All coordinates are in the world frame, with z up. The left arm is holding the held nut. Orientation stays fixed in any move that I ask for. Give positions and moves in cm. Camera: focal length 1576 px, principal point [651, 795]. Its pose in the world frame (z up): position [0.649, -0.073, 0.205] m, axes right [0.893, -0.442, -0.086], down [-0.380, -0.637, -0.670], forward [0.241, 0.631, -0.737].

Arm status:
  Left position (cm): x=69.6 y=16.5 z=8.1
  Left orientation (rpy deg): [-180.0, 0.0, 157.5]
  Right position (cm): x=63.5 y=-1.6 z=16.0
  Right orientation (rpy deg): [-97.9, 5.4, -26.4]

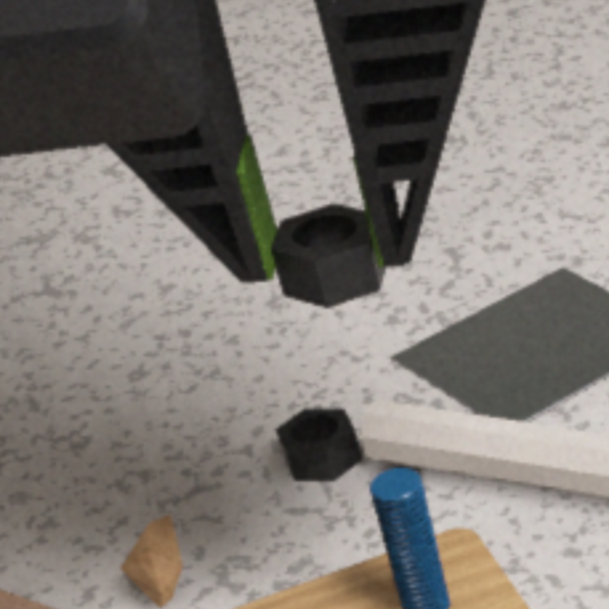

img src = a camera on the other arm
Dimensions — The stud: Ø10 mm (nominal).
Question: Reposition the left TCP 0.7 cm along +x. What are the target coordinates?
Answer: x=70.3 y=16.5 z=8.1

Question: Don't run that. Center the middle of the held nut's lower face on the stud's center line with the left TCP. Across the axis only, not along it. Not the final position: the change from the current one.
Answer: x=0.2 y=0.2 z=0.0
